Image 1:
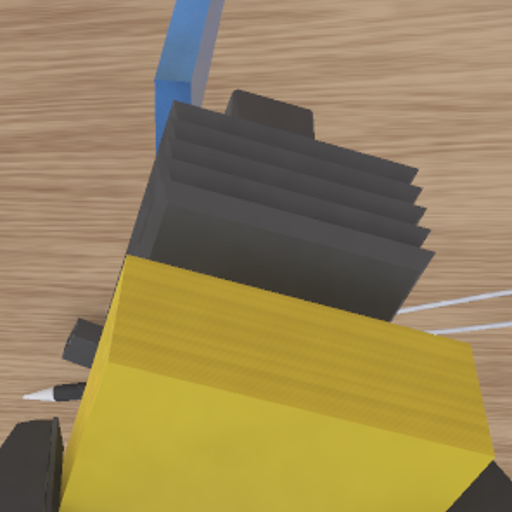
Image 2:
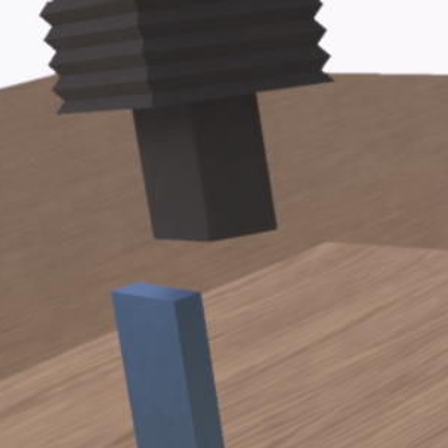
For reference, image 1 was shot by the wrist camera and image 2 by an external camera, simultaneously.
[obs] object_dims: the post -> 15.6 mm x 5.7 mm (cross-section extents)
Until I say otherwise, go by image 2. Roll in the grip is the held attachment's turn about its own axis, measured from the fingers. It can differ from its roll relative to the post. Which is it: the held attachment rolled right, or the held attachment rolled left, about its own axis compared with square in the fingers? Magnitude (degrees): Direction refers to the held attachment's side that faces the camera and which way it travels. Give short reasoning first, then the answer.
Across its leading end, its midline runs from (179, 240) to (248, 228)
Square in the fingers, that would run from (185, 240) to (243, 228)
So it's rolled about 16° left
So: left, 16°
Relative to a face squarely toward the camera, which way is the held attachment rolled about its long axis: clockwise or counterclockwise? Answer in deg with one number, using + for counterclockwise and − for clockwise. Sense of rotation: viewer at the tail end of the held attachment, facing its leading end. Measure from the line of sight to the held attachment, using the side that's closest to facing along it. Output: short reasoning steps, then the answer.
Across its leading end, its midline runs from (179, 240) to (248, 228)
Square to the camera, that would run from (176, 239) to (252, 229)
So it's rolled about 25° counterclockwise
So: +25
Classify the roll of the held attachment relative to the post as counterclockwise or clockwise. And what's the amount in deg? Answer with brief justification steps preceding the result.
Across its leading end, its midline runs from (179, 240) to (248, 228)
Matched to the post, that would run from (185, 240) to (243, 228)
So it's rolled about 15° clockwise
So: clockwise, 15°
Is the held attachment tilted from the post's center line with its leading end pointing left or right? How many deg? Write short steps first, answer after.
Leading end at (214, 234)
30 mm back along its center line: (184, 49)
If it were straight, that would be at (187, 51)
The difference has a component of 2.2 px left
At about 6.33 px/mm, that's 2.2 / 6.33 = 0.3 mm
Its tail end leans asin(0.3 / 30) = 1° that way, so its leading end points right
So: right, 1°
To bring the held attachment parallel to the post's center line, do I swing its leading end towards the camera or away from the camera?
away
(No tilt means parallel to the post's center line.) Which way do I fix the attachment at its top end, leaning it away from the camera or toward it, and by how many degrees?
Toward the camera, 8°
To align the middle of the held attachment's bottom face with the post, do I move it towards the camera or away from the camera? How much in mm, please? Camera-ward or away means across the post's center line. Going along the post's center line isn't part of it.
towards, 7.3 mm
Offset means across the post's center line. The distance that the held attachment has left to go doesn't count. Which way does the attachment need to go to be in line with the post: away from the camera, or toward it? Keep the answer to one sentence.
It needs to go toward the camera.
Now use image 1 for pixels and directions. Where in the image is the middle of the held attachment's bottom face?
(249, 160)
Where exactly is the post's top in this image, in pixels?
(172, 122)
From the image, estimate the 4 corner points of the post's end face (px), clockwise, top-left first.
(154, 79), (191, 82), (189, 162), (155, 158)
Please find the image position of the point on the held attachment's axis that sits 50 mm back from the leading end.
(241, 405)
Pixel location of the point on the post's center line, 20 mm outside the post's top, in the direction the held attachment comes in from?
(151, 207)
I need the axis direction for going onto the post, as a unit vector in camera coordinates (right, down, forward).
[0.17, -0.78, 0.61]
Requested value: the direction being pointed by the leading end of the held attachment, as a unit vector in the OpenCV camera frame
[0.10, -0.71, 0.70]
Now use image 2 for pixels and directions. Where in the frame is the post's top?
(155, 291)
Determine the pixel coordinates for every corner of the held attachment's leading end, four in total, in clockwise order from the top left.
(151, 239), (219, 226), (279, 229), (209, 242)
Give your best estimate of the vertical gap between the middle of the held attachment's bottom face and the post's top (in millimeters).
6.4 mm
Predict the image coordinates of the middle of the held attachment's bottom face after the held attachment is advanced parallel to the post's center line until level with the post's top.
(220, 271)
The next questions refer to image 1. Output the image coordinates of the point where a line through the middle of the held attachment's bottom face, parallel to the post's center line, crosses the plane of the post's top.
(253, 134)
